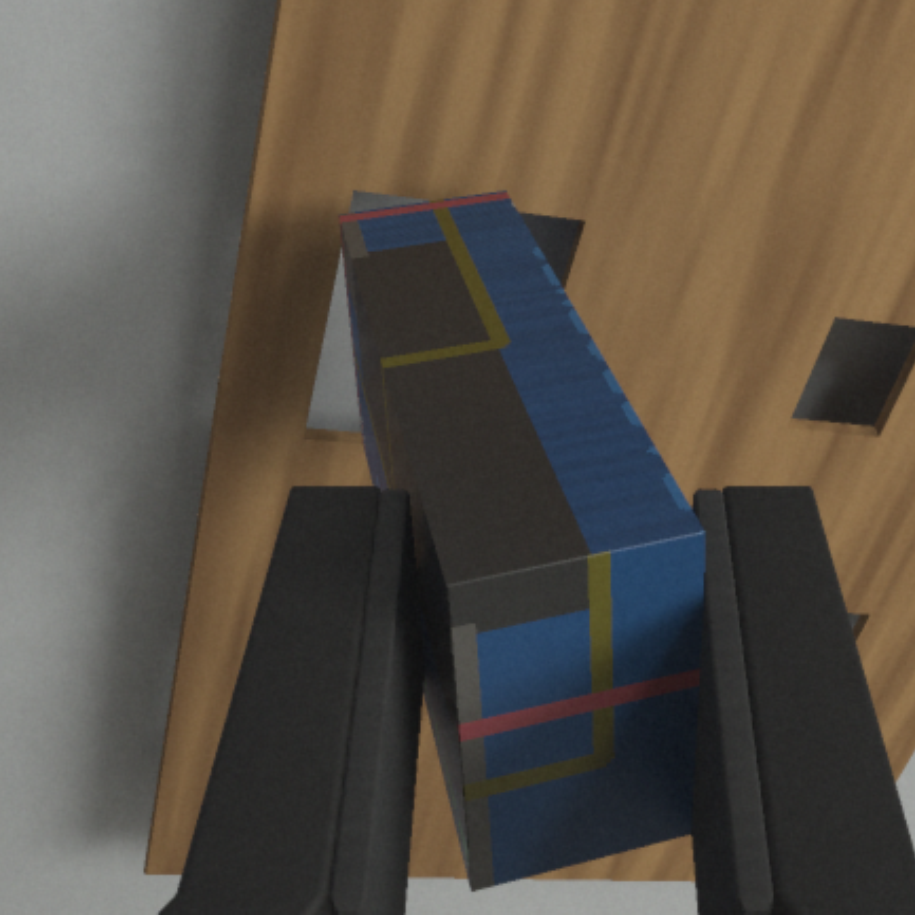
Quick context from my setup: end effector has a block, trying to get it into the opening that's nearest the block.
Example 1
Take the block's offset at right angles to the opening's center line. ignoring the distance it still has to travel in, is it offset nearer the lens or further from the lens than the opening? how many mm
nearer the lens, 7.5 mm
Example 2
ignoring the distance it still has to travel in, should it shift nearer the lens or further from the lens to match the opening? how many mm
further from the lens, 7.5 mm
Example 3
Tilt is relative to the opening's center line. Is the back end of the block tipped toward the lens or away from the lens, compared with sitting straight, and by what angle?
Toward the lens, 9°
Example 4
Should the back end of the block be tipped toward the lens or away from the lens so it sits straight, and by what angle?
Away from the lens, 9°
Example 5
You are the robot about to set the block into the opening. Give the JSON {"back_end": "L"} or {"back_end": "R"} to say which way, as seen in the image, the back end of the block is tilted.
{"back_end": "R"}
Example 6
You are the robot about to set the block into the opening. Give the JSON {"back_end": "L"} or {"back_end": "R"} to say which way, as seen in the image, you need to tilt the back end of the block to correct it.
{"back_end": "L"}
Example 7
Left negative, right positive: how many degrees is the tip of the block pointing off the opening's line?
-8°
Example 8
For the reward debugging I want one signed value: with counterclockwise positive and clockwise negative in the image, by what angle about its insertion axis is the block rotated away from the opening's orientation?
14°
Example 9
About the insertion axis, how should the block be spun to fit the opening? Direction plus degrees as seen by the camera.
CW 14°
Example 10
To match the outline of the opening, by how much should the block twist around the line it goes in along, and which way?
Clockwise, 14°.
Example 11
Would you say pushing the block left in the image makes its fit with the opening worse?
Yes
